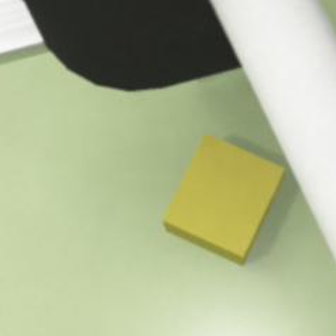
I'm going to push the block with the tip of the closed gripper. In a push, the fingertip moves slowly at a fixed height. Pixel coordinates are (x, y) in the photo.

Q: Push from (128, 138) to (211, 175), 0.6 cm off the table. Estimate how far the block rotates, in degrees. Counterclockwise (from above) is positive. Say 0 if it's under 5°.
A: -25
